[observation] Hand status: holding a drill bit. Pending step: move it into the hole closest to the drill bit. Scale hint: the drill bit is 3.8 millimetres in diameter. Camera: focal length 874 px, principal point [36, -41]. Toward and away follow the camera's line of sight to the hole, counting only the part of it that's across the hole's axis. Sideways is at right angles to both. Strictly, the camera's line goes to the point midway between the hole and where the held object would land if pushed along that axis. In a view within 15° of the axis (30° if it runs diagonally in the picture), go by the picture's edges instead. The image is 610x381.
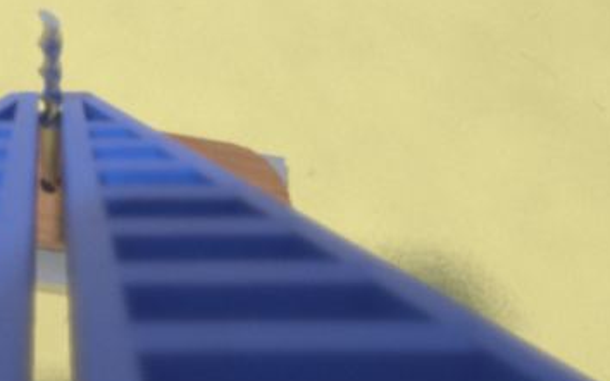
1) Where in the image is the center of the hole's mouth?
[50, 182]
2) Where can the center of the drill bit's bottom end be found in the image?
[50, 172]
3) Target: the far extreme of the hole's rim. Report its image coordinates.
[54, 173]
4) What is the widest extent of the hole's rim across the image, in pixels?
21
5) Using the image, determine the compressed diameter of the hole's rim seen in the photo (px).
20
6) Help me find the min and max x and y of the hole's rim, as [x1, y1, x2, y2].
[40, 172, 60, 193]
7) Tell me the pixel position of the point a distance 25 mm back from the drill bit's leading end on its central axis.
[50, 125]
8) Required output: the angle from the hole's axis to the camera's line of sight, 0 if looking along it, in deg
17.3
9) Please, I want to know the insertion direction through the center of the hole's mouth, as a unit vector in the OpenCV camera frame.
[-0.12, 0.49, 0.86]
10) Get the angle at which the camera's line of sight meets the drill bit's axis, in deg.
17.8
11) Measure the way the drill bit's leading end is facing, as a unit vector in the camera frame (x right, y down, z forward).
[0.02, 0.52, 0.85]
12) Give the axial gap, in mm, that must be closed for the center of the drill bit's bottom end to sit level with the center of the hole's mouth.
4.9 mm
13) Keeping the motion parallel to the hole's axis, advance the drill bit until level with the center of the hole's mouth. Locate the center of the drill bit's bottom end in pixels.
[47, 179]
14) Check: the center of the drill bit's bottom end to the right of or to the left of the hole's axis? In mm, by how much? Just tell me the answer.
0.8 mm left
